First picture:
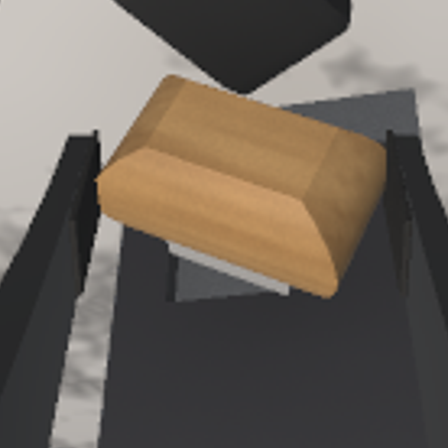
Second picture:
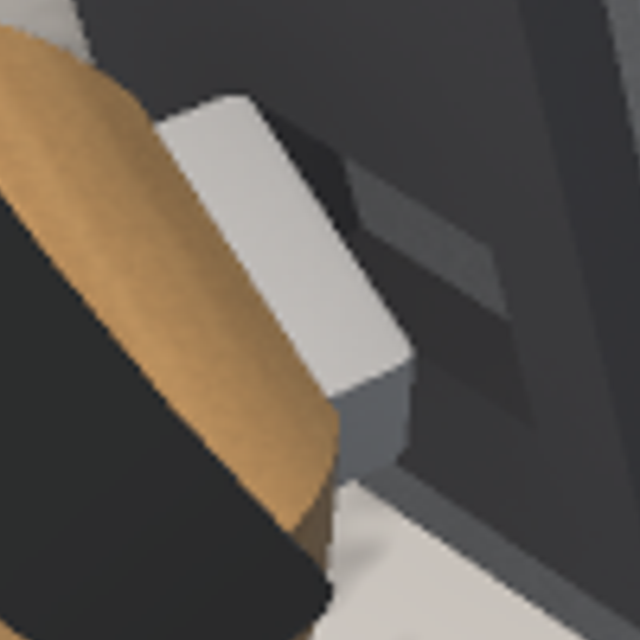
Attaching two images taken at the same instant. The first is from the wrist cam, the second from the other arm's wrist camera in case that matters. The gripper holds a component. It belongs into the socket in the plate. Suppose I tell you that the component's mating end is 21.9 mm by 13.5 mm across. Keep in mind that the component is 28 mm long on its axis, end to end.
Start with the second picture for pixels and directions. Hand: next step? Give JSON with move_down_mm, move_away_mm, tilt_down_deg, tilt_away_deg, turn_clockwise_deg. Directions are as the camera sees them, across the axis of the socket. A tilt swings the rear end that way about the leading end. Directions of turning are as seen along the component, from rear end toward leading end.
{"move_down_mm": 1.5, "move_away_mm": -1.3, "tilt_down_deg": 10, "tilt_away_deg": -6, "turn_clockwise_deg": -23}
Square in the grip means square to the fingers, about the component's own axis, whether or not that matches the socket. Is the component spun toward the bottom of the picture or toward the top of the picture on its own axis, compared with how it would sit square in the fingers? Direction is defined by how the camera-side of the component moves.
down
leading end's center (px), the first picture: (244, 245)
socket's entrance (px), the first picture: (237, 257)
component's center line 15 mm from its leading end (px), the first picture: (243, 191)
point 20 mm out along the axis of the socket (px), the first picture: (210, 182)
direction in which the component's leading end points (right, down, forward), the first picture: [0.02, 0.62, 0.78]
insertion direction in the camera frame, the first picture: [0.22, 0.65, 0.73]
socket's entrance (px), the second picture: (388, 261)
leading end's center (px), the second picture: (328, 273)
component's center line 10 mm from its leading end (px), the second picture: (180, 338)
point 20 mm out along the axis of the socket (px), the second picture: (128, 436)
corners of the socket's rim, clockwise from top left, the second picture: (238, 89), (490, 249), (537, 432), (294, 272)
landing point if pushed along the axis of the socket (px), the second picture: (368, 246)
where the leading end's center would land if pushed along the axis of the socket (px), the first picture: (247, 256)
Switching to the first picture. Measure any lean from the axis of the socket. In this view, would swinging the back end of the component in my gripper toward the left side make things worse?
No
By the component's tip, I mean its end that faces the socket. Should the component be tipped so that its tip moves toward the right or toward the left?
Its tip should move toward the right.
